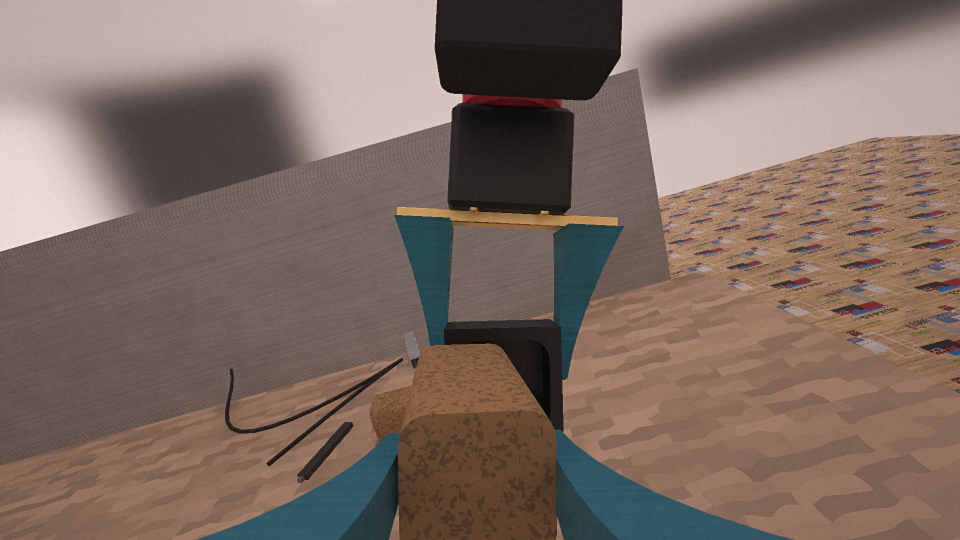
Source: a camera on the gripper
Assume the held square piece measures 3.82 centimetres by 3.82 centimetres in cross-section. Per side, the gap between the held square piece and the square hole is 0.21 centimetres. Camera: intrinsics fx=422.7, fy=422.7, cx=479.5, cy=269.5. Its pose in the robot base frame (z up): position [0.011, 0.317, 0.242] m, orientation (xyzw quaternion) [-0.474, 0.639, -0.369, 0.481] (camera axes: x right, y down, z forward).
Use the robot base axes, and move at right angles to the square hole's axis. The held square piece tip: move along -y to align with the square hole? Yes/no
Yes
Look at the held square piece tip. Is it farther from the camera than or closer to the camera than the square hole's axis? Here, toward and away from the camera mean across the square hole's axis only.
Closer
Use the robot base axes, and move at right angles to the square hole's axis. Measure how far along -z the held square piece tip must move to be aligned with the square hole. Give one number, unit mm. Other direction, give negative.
7.2
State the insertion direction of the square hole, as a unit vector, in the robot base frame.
[0.97, 0.00, -0.26]
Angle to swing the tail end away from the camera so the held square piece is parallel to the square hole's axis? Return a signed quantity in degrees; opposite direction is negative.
-2
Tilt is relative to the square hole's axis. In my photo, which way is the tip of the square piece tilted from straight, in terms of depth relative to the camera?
Toward the camera
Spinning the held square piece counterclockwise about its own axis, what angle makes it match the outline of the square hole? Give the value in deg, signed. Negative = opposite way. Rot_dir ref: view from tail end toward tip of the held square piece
1
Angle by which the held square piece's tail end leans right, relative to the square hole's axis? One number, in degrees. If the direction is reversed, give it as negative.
4
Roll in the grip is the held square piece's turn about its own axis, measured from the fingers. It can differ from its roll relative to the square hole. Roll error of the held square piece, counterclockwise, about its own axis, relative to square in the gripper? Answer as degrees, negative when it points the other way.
0
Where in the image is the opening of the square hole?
(504, 386)
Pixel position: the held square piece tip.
(463, 388)
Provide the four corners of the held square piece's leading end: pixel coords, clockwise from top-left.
(417, 345), (506, 343), (507, 430), (419, 434)
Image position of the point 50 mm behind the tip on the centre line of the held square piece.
(470, 437)
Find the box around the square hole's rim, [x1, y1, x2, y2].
[456, 338, 551, 434]
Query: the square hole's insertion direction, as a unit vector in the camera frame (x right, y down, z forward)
[-0.02, 0.00, 1.00]
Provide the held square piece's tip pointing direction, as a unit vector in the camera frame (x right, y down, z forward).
[-0.09, -0.03, 1.00]
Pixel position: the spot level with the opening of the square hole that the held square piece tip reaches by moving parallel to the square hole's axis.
(463, 381)
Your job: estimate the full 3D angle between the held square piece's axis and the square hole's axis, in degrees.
4 degrees
